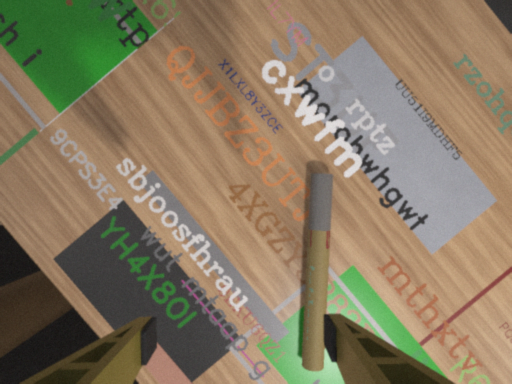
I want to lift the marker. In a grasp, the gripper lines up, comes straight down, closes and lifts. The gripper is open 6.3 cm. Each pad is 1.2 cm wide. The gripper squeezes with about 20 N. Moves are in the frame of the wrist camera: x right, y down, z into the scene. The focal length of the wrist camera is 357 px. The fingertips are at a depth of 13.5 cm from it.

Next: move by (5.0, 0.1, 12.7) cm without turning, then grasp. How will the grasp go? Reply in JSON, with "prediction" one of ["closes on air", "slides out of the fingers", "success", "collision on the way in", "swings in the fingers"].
{"prediction": "success"}
